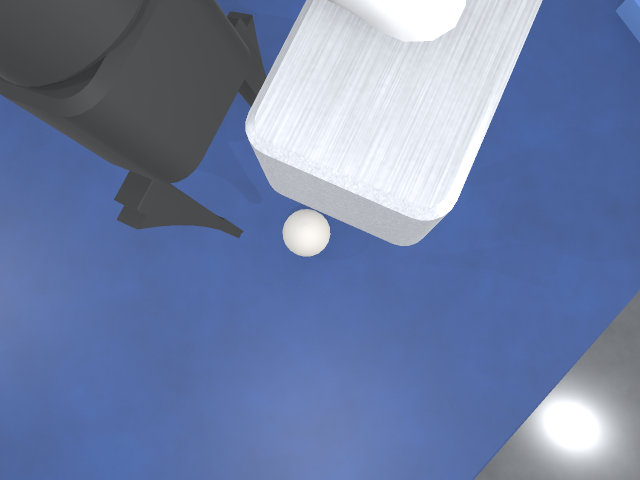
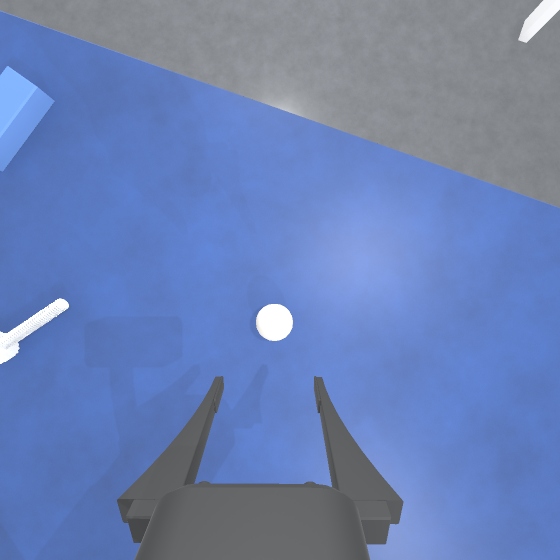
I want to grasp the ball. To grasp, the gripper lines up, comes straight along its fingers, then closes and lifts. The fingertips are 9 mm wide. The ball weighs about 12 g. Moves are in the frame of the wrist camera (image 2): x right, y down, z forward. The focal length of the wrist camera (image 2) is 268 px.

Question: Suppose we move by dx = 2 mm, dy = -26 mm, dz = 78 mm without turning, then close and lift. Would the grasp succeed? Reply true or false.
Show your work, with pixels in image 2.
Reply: Open fingertips: [243, 319] and [305, 319]
Their height above the table: 22 mm
Way in: clear.
The fingers overlap it by 13 mm from their tips.
Width at the pads: 32 mm
Once gripped, the pads press on it about 10° from head-on.
Weight: about 12 g
Center of mass: [274, 322]
The pads can hold that.
Answer: true

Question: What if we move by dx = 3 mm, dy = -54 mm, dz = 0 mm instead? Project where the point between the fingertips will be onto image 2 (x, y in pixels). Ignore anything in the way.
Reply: [273, 293]

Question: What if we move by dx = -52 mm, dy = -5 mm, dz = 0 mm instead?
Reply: [184, 373]

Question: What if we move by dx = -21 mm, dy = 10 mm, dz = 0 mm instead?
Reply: [234, 397]

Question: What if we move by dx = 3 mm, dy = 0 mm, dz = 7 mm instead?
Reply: [273, 377]
